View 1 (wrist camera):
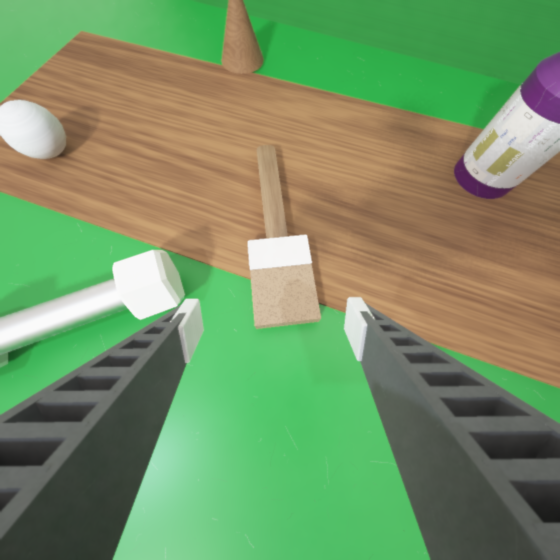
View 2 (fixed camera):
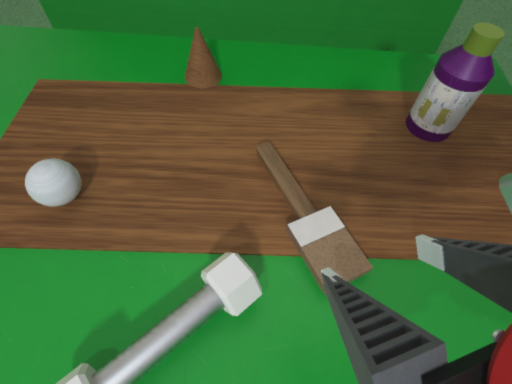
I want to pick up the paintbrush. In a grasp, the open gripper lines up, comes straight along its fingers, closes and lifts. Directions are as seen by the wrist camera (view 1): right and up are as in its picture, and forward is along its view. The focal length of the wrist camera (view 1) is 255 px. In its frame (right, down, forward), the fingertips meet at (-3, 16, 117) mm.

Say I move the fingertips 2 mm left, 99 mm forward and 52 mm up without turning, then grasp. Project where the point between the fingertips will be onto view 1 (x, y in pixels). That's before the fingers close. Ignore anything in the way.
(274, 237)

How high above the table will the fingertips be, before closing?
11 mm

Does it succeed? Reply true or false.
true

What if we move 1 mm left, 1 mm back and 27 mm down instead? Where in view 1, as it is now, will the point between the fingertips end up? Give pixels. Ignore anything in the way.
(271, 374)

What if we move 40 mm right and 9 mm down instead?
(360, 335)
